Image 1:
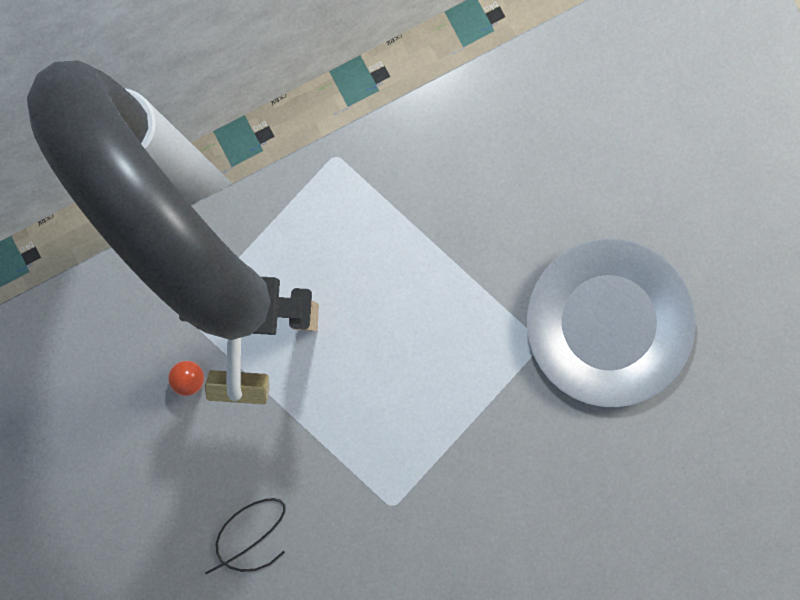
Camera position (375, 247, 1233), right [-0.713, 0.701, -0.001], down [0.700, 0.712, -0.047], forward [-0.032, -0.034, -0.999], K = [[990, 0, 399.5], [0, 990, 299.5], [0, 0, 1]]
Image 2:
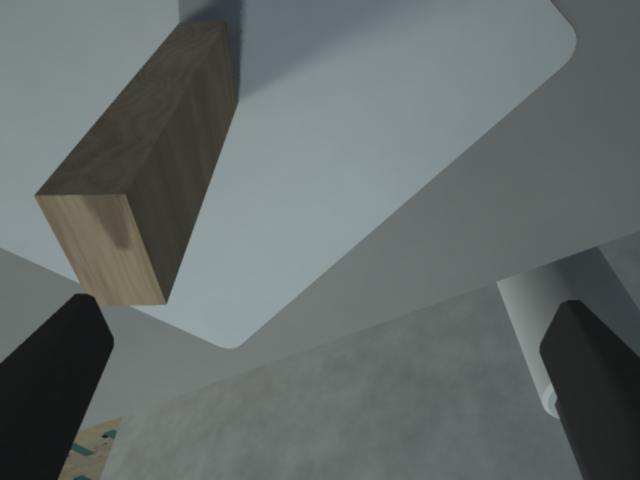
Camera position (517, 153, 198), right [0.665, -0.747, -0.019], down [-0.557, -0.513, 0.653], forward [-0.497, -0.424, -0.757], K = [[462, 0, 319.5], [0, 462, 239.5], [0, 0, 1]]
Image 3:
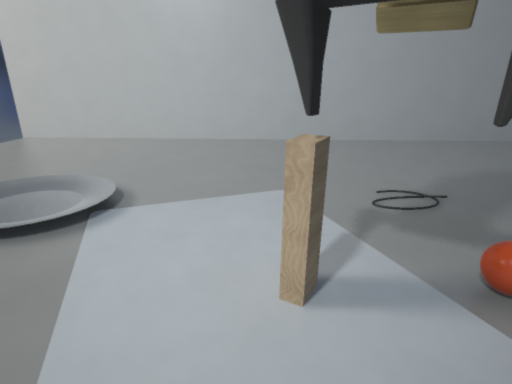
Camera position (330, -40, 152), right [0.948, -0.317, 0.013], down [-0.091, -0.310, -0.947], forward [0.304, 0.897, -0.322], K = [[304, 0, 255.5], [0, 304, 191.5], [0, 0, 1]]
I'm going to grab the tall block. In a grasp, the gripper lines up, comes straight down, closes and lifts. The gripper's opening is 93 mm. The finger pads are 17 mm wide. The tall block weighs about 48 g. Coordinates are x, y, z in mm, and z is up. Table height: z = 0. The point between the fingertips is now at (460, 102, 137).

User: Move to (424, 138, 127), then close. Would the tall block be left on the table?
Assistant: Yes.
